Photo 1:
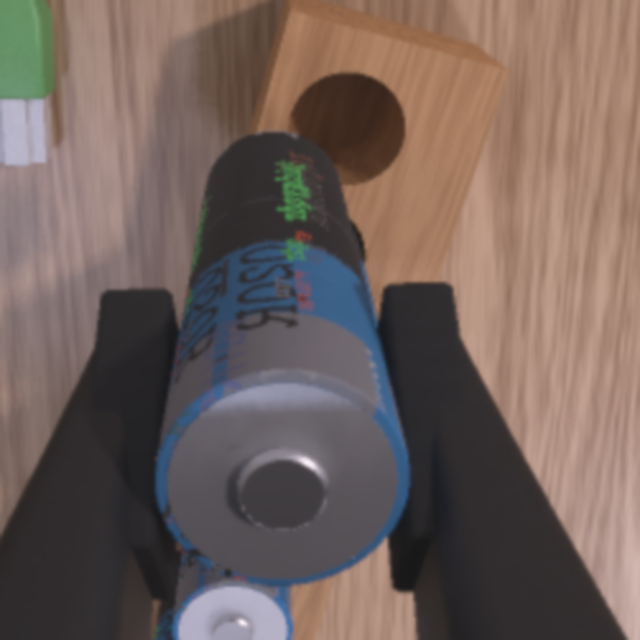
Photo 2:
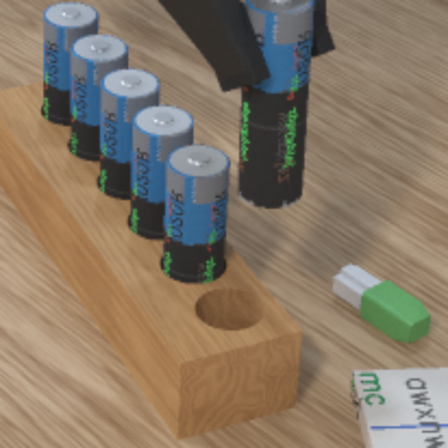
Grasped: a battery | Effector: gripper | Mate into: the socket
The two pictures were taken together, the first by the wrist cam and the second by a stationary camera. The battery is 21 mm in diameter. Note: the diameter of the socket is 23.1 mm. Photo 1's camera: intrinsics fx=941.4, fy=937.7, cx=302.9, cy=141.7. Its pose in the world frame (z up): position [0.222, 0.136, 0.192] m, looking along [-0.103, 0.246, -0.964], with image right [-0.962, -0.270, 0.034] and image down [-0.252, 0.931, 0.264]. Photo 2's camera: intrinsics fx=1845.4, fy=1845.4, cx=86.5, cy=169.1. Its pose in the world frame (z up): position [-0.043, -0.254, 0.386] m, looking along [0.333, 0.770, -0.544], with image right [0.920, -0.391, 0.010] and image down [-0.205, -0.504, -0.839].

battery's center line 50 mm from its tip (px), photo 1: (278, 361)
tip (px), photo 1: (273, 195)
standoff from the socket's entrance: 41.2 mm
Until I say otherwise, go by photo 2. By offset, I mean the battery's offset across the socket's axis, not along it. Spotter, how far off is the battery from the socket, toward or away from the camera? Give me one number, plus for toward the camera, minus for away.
-10.1 mm
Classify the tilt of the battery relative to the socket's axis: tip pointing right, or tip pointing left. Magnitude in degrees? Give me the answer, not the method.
right, 1°
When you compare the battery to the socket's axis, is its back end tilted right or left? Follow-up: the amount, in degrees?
left, 1°
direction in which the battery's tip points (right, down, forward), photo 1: [-0.04, -0.29, 0.96]
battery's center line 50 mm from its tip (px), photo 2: (276, 56)
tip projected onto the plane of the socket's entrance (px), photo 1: (272, 128)
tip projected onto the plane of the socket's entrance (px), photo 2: (262, 293)
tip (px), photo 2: (269, 191)
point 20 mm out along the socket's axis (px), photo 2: (232, 260)
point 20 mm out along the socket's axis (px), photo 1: (356, 158)
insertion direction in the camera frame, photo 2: [-0.01, 0.84, 0.54]
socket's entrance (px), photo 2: (229, 309)
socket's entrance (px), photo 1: (347, 129)
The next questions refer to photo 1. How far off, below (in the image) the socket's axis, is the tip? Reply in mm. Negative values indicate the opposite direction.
-0.4
